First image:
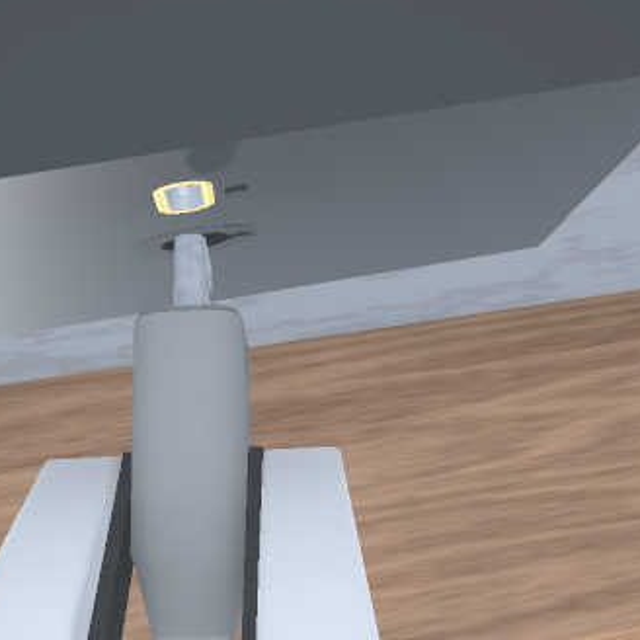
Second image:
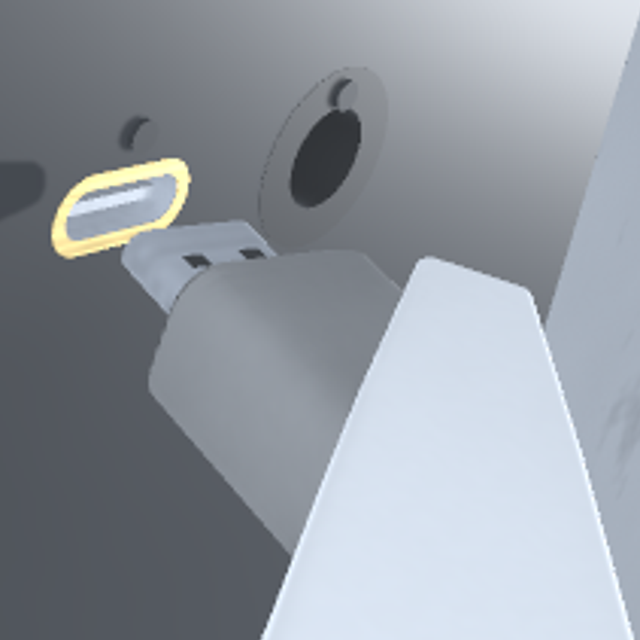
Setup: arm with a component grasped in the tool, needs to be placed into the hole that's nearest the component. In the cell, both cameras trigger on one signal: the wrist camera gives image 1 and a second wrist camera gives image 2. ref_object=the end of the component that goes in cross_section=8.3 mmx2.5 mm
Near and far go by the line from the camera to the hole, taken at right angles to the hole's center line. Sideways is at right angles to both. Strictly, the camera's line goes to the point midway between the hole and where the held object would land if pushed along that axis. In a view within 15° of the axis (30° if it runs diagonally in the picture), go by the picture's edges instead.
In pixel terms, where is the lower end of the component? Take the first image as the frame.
(193, 252)

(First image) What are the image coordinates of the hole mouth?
(184, 197)

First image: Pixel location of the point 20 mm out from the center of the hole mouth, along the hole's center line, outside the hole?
(222, 441)

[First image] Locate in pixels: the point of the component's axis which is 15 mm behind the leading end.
(193, 431)

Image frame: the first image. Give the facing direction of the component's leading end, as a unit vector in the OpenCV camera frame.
[-0.04, -0.89, 0.46]

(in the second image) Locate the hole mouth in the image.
(122, 206)

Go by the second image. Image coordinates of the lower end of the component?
(184, 242)

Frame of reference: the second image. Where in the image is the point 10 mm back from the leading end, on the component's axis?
(289, 352)

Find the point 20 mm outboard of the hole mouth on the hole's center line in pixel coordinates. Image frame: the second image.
(408, 368)

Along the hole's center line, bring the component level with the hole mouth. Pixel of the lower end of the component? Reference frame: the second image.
(122, 206)

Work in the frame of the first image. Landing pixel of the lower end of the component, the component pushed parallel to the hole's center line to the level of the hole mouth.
(184, 197)

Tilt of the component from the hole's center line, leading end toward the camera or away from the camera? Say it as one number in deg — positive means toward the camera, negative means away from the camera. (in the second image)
-8
